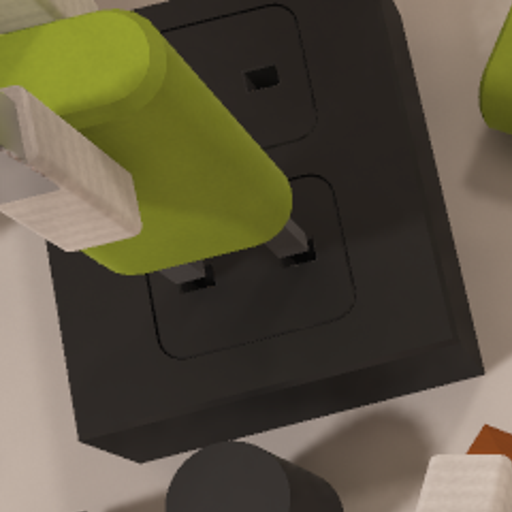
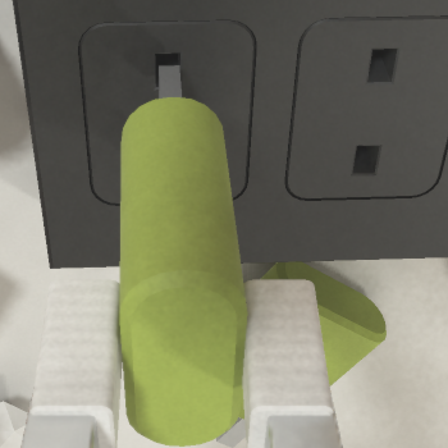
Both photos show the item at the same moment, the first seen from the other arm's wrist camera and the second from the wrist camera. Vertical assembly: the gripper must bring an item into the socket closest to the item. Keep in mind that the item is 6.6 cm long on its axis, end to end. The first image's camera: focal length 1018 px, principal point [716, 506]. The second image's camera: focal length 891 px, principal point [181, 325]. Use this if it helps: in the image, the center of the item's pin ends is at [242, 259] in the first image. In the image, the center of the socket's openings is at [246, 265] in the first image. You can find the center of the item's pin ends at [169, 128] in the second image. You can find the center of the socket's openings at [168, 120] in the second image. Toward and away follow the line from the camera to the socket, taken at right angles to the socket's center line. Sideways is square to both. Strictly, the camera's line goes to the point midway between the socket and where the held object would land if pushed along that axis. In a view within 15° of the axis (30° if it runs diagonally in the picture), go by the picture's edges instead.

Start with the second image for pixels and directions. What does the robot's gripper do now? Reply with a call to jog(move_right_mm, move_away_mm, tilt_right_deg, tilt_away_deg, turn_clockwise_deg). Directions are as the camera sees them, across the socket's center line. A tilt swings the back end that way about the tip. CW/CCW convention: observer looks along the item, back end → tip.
jog(-0.1, -0.2, 0, 0, 0)
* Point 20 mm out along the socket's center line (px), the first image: [198, 224]
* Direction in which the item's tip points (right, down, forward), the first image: [0.01, 0.17, 0.99]
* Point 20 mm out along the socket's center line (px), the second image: [172, 178]
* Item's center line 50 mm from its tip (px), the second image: [179, 298]
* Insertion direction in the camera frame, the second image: [-0.04, -0.71, 0.71]
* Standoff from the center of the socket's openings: 2.5 mm
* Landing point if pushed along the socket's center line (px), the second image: [169, 121]
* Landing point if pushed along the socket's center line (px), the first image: [247, 264]
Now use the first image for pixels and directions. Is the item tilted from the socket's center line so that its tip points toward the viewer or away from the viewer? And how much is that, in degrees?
Away, 0.2°
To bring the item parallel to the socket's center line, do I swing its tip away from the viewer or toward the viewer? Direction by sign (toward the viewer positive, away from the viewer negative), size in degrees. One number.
0.2
